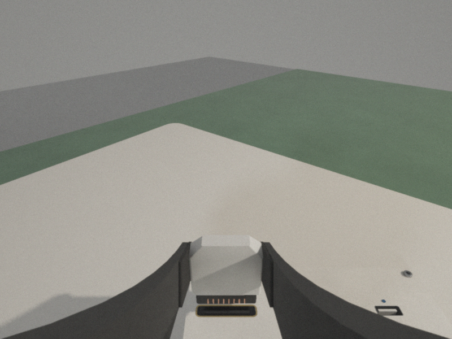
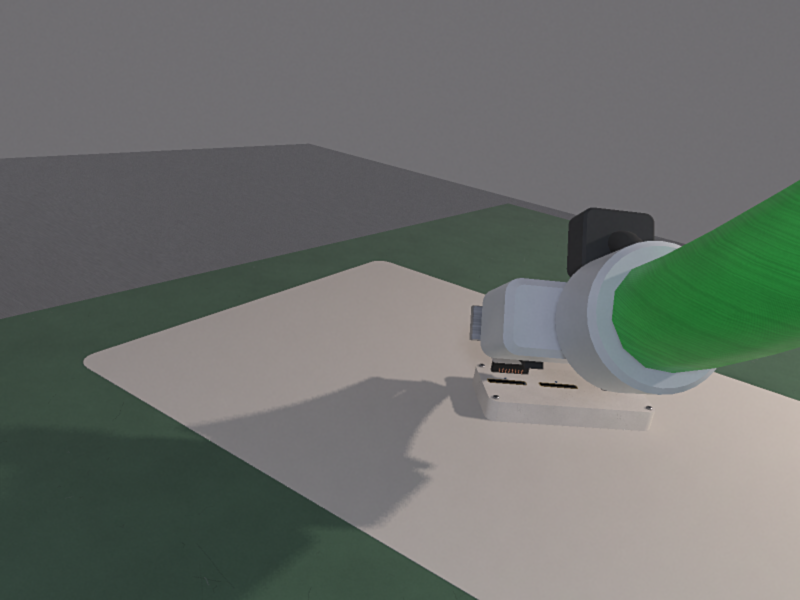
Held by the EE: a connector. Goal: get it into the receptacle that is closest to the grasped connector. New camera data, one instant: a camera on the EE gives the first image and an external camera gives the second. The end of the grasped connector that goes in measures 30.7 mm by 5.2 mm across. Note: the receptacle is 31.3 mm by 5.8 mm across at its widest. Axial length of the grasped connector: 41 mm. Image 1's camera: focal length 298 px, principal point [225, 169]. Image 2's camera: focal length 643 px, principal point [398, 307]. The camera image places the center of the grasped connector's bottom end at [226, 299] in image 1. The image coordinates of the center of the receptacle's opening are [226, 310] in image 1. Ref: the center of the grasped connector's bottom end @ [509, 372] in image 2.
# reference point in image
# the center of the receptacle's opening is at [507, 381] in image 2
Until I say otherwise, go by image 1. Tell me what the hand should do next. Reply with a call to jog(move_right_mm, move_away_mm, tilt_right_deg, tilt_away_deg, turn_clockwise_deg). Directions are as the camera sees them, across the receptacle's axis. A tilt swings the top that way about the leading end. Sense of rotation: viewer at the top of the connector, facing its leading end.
jog(0.0, 0.1, 0, 0, 0)
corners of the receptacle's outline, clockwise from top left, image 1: [197, 305], [255, 305], [256, 315], [196, 315]
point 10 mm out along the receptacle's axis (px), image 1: [226, 298]
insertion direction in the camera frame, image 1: [0.00, 0.87, 0.49]
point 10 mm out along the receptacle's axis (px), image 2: [509, 370]
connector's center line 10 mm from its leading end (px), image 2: [511, 361]
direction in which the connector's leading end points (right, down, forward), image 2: [-0.13, 0.92, 0.38]
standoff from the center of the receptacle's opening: 9.1 mm
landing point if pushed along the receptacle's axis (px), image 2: [507, 381]
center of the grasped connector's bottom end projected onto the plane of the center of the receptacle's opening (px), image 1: [226, 310]
